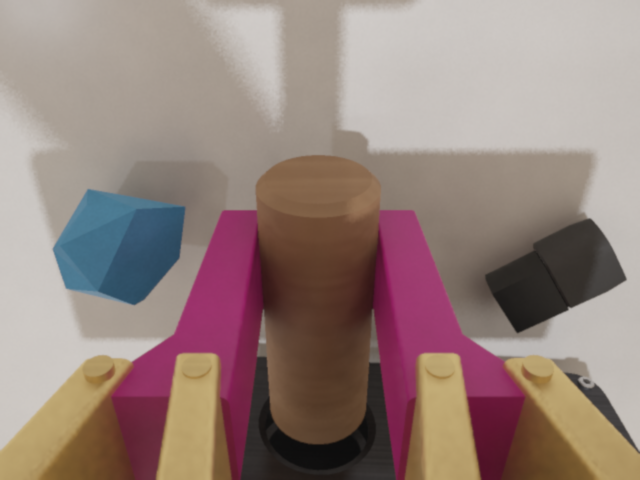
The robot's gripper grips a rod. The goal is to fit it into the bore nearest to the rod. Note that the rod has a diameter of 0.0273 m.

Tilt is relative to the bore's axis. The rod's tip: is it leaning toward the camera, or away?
away
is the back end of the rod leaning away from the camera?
no
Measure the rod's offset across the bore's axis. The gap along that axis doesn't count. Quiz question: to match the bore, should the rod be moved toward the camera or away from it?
Toward it
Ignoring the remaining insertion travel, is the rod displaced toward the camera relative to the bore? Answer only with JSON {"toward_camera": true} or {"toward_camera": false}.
{"toward_camera": false}
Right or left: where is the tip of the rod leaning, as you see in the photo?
right
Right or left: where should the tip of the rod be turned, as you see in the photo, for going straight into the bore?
left
